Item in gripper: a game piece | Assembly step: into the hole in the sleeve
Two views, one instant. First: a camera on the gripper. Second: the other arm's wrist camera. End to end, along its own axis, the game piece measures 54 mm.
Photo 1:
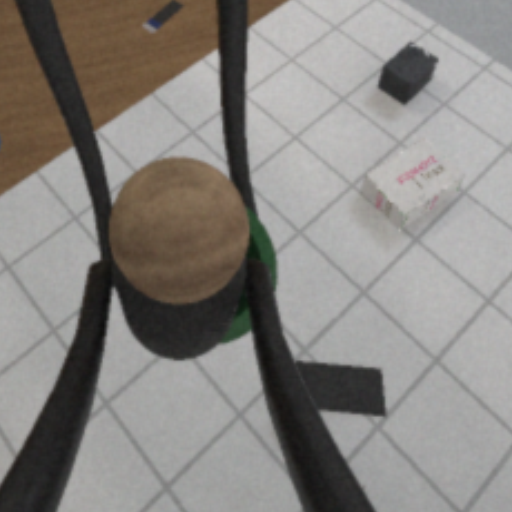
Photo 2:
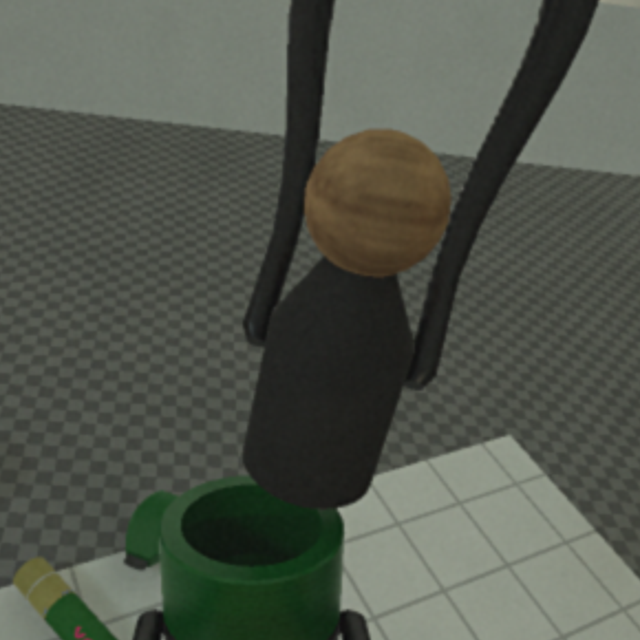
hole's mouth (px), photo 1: [208, 264]
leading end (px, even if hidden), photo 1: [179, 297]
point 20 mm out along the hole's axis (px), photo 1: [234, 249]
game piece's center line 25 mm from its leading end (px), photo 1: [178, 264]
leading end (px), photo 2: [306, 465]
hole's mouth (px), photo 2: [251, 521]
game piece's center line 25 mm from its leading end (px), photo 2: [342, 333]
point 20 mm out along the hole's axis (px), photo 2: [251, 408]
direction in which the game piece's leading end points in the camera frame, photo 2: [-0.17, 0.86, 0.49]
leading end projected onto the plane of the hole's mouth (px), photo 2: [305, 503]
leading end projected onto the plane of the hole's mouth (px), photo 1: [171, 301]
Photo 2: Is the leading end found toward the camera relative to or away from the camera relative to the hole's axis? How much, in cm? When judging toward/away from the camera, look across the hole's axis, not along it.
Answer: 0.57 cm away
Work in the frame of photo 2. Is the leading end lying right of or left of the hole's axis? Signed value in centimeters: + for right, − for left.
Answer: +0.87
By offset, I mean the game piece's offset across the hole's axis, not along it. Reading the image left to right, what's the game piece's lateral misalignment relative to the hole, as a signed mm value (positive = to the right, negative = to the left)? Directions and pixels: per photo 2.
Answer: +8.7 mm
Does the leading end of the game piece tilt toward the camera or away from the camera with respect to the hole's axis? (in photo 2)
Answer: away
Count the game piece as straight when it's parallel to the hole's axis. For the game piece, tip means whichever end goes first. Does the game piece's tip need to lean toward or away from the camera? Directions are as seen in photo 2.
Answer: It needs to lean toward the camera.
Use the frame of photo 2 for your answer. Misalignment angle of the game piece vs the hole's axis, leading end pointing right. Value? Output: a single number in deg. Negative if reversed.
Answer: -10
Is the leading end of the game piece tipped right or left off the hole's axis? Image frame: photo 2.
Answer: left
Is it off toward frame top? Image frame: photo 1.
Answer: No
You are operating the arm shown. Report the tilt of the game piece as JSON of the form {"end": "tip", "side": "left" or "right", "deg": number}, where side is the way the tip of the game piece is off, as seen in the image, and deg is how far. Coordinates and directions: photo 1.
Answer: {"end": "tip", "side": "right", "deg": 12}
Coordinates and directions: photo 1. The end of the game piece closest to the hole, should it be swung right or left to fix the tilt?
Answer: It should be swung left.
